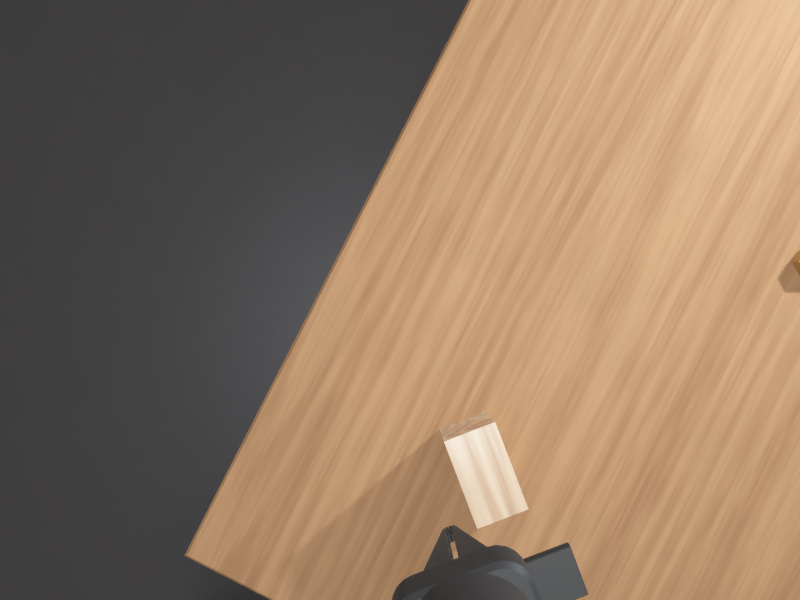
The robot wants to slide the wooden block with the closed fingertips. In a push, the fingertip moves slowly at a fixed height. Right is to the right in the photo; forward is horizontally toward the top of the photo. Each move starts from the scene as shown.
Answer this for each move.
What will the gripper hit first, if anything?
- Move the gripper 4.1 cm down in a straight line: Nothing
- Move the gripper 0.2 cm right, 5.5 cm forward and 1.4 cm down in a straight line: Nothing
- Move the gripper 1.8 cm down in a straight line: Nothing
